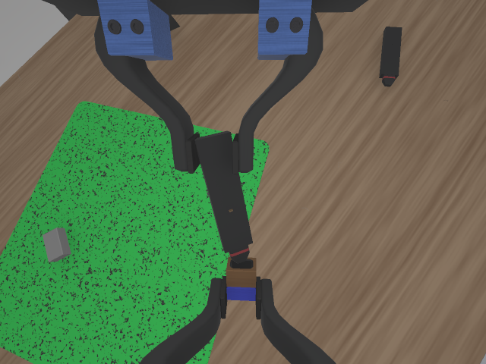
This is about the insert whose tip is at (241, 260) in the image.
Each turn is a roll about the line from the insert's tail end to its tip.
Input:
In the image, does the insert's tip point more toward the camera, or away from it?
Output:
away
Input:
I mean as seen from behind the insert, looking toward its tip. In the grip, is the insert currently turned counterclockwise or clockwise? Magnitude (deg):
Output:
counterclockwise, 21°
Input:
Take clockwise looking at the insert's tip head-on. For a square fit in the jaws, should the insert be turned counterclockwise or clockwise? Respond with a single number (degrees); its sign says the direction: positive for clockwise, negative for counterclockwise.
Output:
-21
